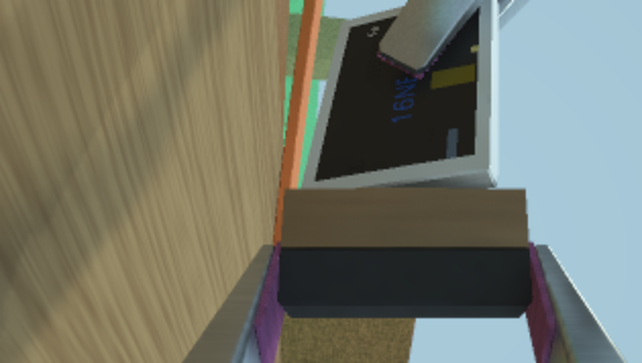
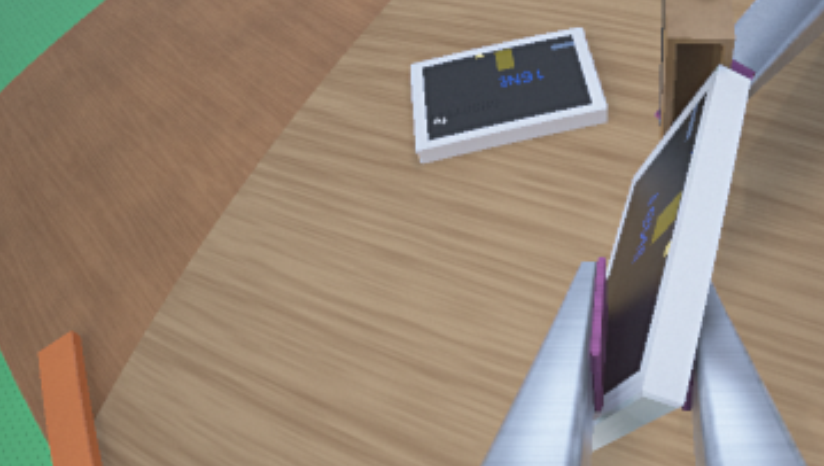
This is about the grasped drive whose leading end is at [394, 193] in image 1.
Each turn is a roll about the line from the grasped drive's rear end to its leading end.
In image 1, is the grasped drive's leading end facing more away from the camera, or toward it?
toward

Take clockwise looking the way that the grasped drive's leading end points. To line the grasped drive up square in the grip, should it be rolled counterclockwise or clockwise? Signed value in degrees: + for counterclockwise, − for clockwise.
22

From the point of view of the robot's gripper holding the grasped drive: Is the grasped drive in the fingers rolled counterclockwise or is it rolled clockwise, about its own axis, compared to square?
clockwise

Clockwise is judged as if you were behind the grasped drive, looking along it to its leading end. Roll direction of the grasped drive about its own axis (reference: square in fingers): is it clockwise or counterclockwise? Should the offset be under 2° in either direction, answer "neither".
clockwise
